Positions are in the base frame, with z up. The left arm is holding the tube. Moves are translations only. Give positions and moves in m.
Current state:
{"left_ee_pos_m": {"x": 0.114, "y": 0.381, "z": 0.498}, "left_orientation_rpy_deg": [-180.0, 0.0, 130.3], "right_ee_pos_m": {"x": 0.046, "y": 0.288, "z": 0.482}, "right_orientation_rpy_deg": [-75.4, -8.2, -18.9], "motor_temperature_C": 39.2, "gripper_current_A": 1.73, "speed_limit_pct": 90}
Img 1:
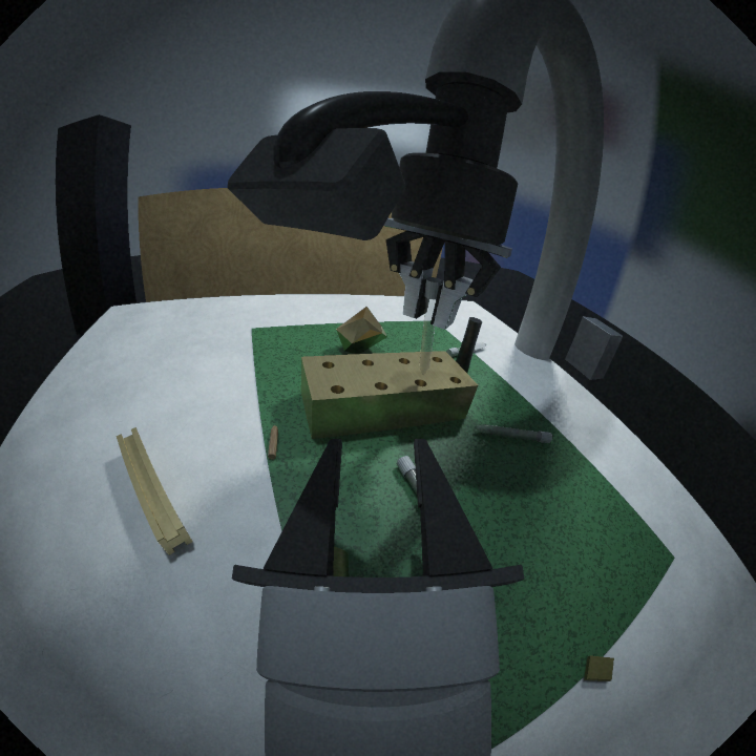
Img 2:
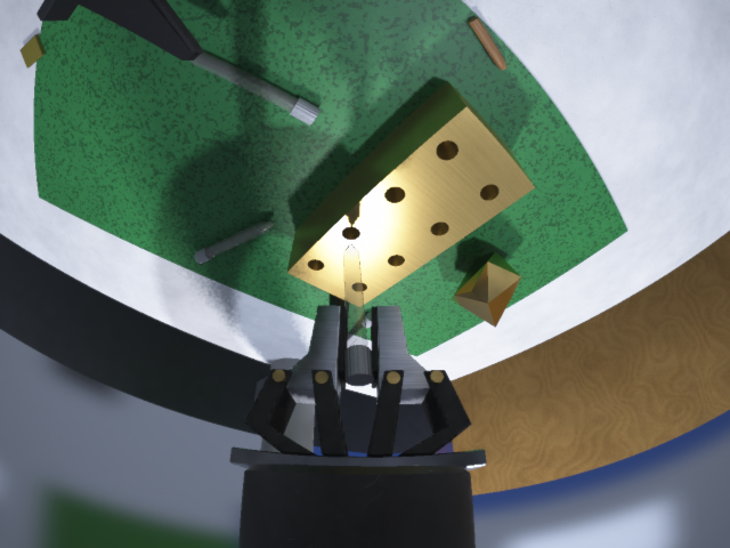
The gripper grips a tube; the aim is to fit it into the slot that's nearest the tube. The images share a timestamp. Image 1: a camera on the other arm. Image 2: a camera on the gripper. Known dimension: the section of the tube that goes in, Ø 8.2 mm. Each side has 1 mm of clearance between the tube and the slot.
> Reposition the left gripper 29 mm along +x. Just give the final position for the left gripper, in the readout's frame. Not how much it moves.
{"x": 0.143, "y": 0.381, "z": 0.498}
